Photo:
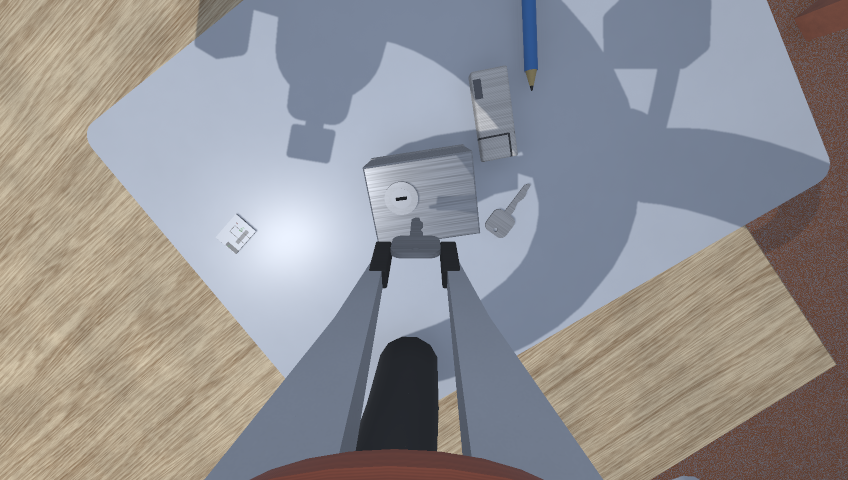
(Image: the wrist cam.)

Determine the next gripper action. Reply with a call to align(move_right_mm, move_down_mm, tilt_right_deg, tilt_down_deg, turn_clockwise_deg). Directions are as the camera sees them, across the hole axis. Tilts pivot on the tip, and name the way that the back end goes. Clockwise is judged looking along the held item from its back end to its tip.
align(-10.4, -8.8, 1, -1, -8)
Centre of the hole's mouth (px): [401, 198]
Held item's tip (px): [417, 219]
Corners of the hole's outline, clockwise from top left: [395, 197], [406, 196], [407, 199], [396, 201]
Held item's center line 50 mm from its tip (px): [415, 250]
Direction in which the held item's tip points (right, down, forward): [0.00, -0.35, 0.94]
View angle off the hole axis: 13 deg
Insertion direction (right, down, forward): [-0.02, -0.33, 0.94]
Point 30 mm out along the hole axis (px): [398, 210]
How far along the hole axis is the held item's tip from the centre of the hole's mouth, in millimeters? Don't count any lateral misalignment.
Can't tell exactly when looking along the axis: probably 3 to 27 mm. A side view would help.
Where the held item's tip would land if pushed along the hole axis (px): [417, 211]
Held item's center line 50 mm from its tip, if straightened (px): [417, 248]
